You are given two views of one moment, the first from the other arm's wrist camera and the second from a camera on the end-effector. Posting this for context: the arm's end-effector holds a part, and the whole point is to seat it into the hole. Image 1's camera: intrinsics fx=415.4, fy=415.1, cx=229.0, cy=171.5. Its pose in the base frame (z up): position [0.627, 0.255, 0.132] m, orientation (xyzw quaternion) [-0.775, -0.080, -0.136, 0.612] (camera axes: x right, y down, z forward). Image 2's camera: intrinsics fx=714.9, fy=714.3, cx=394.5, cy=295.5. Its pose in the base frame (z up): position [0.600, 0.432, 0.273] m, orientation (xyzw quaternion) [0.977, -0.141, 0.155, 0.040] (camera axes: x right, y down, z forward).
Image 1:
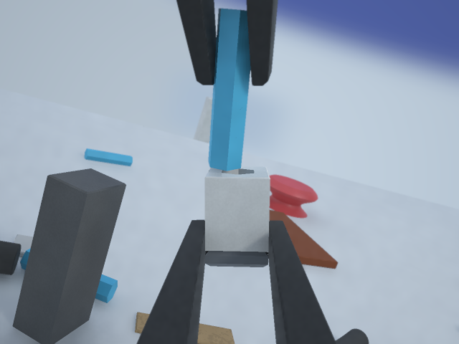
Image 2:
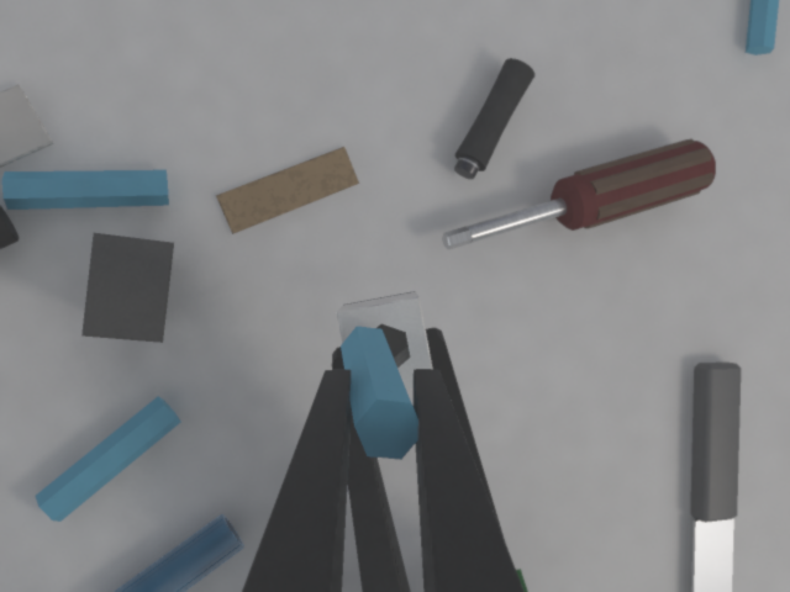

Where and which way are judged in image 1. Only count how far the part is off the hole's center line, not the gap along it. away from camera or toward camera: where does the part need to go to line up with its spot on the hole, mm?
toward camera, 1 mm
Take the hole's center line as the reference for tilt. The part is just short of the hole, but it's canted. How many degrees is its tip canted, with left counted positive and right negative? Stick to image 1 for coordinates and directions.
+4°
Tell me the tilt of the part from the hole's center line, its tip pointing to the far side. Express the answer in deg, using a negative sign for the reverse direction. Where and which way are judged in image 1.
+11
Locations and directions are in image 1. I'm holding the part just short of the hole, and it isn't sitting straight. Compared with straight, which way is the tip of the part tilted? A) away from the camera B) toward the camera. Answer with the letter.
A
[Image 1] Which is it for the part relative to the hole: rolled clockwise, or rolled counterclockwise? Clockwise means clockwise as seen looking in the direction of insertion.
Counterclockwise
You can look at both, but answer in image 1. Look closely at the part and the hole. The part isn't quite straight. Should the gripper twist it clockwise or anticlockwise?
clockwise
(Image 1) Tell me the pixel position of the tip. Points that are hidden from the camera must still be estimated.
(224, 164)
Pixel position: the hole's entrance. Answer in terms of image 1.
(238, 171)
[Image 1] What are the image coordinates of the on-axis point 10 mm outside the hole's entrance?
(238, 143)
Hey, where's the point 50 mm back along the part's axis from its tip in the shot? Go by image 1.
(236, 15)
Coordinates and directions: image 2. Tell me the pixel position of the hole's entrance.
(386, 348)
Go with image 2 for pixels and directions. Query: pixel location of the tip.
(365, 348)
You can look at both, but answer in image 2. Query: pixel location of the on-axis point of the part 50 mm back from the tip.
(388, 426)
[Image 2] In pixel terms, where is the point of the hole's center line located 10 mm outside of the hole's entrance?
(385, 354)
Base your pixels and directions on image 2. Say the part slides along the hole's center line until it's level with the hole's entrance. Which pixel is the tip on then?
(366, 347)
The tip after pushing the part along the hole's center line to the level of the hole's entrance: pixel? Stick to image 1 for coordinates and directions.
(224, 170)
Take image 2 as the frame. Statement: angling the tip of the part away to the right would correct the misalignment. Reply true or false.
true
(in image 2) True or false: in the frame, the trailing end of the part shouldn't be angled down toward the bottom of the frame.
True
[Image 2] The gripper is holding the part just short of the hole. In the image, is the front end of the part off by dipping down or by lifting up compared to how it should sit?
up
